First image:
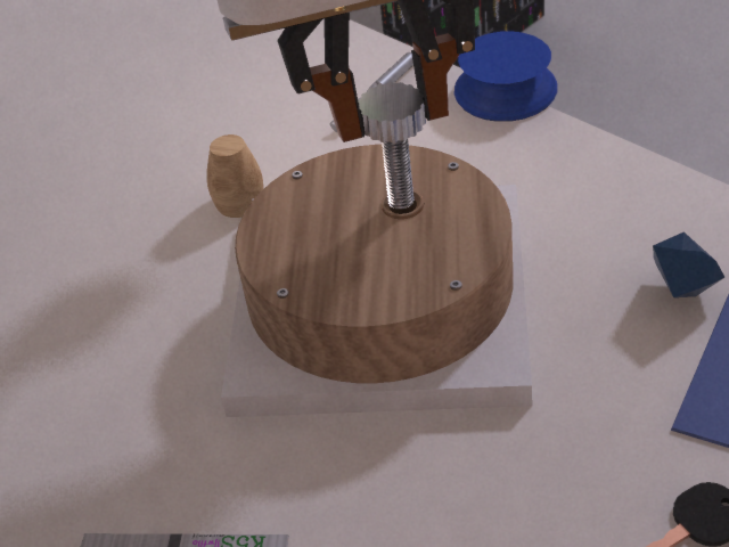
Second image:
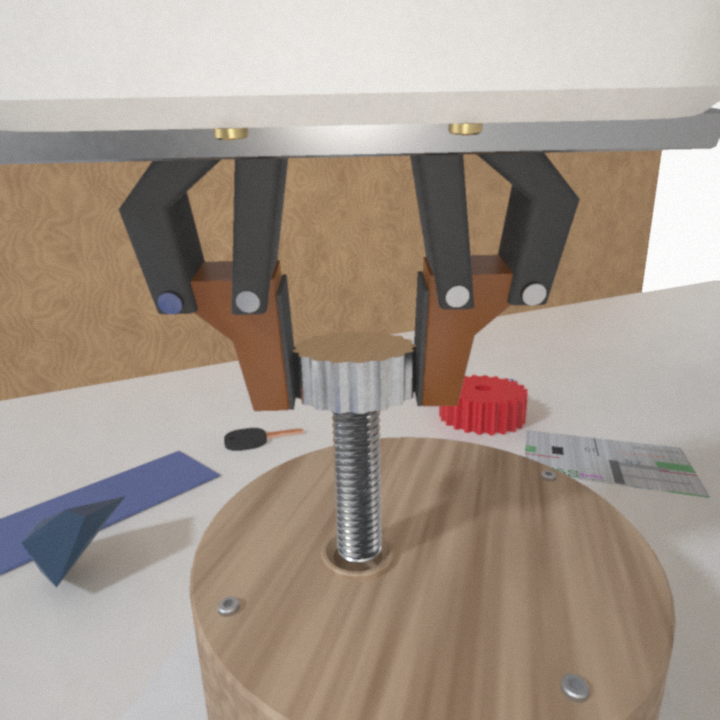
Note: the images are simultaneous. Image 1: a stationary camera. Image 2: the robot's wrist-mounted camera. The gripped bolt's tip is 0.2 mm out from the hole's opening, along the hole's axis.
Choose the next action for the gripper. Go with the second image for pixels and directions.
It's lined up and straight, so slide it straight in.
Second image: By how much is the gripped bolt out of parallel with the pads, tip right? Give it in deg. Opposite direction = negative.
0
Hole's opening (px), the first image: (402, 201)
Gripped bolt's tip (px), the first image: (401, 201)
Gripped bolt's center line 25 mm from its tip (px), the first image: (396, 158)
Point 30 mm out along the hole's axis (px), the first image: (397, 150)
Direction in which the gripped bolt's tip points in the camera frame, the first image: [0.10, 0.73, 0.68]
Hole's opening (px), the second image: (357, 549)
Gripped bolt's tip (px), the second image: (359, 549)
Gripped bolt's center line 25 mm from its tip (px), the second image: (357, 464)
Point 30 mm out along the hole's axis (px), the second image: (355, 447)
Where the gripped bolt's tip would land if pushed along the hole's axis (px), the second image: (359, 549)
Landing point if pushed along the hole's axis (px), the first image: (401, 201)
